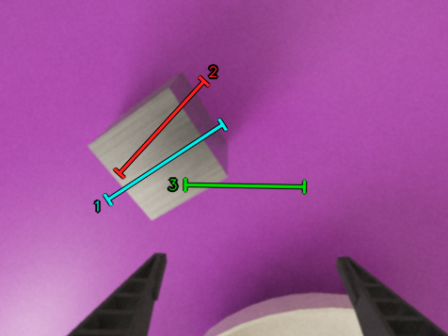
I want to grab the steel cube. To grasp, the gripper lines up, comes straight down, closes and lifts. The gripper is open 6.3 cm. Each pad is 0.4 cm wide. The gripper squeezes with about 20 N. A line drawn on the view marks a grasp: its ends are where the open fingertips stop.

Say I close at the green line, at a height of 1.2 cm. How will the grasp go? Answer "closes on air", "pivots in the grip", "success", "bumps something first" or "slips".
bumps something first
